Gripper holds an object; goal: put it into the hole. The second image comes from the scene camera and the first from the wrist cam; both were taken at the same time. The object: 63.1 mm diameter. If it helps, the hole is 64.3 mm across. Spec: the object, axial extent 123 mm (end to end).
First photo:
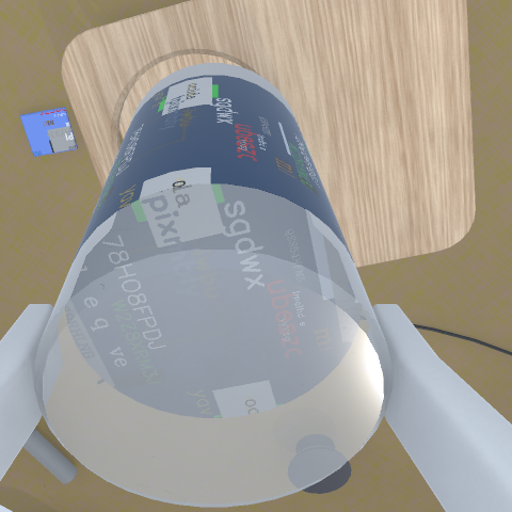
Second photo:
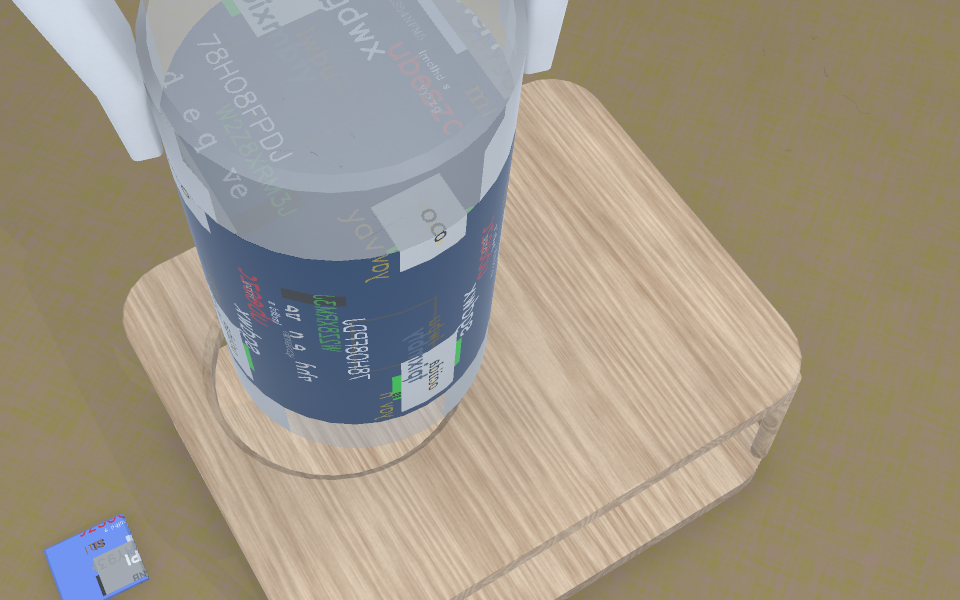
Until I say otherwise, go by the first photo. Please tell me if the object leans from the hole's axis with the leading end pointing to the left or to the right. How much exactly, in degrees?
3° left
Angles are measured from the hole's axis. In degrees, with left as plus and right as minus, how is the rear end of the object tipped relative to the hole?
-3°
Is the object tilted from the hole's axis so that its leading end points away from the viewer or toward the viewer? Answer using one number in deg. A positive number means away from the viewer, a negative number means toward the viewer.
-5
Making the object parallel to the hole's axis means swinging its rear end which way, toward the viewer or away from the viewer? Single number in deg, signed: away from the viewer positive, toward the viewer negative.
-5
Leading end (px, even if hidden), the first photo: [213, 149]
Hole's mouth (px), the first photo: [198, 142]
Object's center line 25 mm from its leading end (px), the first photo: [213, 177]
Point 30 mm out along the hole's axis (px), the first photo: [192, 165]
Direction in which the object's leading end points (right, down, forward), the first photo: [0.00, -0.53, 0.85]
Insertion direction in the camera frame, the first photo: [0.04, -0.45, 0.89]
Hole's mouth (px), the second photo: [337, 353]
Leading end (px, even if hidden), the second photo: [359, 329]
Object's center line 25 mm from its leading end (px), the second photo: [355, 284]
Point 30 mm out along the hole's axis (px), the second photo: [323, 293]
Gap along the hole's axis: 9 mm
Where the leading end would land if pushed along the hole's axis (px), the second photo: [362, 346]
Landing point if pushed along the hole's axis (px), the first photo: [214, 142]
